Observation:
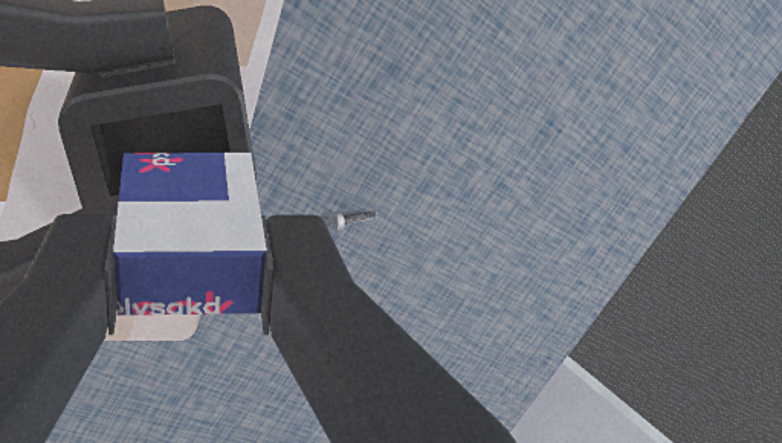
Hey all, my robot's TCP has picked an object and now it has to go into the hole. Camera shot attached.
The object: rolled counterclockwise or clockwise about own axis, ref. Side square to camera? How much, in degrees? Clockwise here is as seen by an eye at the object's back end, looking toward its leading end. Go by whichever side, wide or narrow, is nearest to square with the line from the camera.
clockwise, 1 deg

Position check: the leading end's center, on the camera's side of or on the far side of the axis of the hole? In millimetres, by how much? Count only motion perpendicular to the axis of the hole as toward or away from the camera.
far side, 2 mm

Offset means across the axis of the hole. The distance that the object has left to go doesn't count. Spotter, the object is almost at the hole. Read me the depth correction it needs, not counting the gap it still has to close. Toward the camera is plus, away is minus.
+2 mm

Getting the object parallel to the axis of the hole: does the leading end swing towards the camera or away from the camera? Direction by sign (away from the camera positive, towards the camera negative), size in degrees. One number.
+5

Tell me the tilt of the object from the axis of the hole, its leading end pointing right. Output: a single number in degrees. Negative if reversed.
-1

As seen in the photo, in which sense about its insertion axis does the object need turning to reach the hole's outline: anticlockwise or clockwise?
anticlockwise

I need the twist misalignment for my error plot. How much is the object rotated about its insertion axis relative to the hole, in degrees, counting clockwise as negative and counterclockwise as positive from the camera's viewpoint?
-11°

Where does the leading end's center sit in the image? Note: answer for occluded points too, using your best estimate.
[187, 181]

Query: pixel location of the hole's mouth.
[164, 151]

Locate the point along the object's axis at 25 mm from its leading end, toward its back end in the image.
[189, 273]

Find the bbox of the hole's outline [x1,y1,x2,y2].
[90, 103, 234, 196]

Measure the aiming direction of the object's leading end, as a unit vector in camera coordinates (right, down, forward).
[-0.05, -0.55, 0.83]

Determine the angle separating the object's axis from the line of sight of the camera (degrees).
35 deg

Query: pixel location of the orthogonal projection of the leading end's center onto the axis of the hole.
[162, 170]

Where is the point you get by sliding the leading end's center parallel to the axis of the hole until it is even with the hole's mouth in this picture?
[187, 162]
